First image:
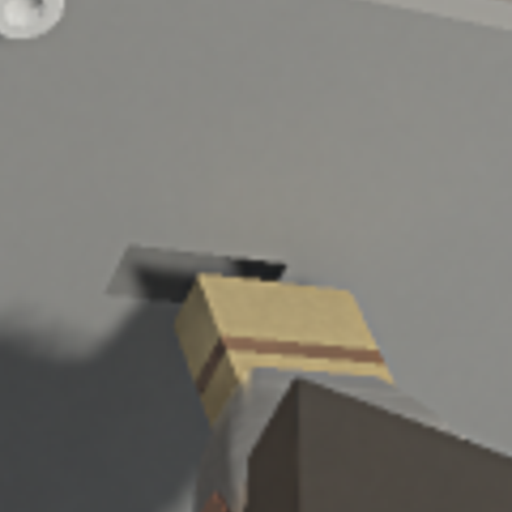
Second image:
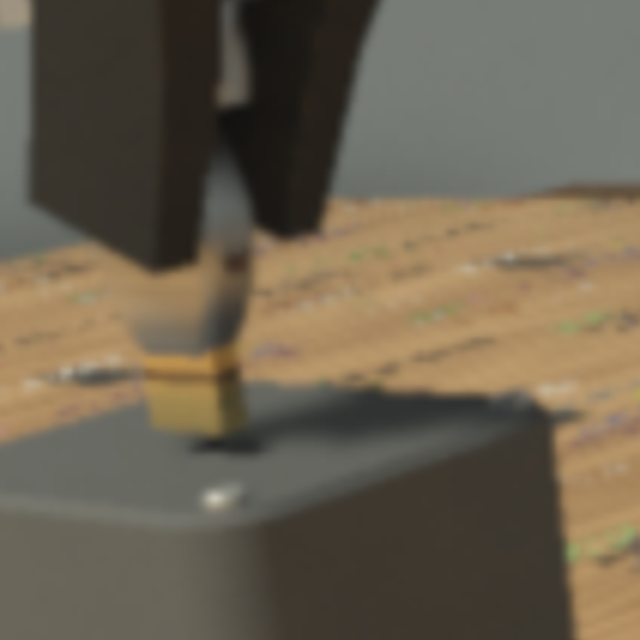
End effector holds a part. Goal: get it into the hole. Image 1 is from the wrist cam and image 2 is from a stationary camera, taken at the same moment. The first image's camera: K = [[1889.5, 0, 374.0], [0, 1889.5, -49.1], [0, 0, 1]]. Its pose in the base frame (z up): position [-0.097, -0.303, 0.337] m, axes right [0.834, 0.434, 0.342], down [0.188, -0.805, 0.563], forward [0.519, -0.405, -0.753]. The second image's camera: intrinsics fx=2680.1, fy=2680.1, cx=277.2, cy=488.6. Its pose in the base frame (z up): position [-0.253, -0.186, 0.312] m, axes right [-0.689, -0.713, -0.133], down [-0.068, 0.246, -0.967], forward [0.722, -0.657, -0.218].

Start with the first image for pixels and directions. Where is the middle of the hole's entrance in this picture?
[197, 279]
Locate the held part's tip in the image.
[262, 303]
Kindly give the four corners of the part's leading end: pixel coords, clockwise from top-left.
[199, 273], [345, 290], [320, 332], [175, 318]
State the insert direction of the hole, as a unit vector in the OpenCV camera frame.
[-0.34, -0.56, 0.75]
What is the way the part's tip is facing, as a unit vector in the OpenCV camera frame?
[-0.34, -0.56, 0.75]
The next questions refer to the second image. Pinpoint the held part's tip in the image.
[200, 427]
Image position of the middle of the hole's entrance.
[229, 448]
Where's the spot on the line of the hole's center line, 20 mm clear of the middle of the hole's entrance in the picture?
[204, 266]
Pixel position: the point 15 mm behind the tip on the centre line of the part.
[181, 292]
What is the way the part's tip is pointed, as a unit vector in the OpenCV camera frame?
[0.13, 0.97, 0.22]
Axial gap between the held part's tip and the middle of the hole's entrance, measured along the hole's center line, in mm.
2.2 mm
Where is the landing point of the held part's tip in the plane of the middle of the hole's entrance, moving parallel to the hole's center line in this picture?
[203, 447]
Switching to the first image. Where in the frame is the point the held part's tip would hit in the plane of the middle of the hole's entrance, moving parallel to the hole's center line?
[251, 279]
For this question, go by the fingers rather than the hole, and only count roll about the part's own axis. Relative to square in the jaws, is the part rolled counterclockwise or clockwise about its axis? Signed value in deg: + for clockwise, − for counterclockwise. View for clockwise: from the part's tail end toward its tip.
0.0
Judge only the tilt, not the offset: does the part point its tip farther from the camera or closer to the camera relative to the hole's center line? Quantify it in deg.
0.0°
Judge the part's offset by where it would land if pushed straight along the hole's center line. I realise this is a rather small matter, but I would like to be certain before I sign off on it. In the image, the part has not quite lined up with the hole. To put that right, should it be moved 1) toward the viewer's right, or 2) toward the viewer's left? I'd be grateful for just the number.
2
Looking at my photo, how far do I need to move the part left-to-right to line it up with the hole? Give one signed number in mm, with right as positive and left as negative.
-3.2 mm
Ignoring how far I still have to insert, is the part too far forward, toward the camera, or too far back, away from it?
It's too far back.
